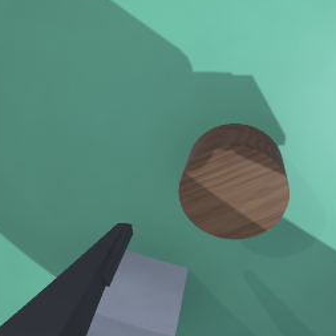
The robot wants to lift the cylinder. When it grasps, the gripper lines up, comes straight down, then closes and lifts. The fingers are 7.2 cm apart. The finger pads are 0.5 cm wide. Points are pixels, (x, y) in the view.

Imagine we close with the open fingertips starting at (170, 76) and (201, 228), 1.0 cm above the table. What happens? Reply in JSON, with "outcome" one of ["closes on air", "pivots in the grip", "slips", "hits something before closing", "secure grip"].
{"outcome": "slips"}
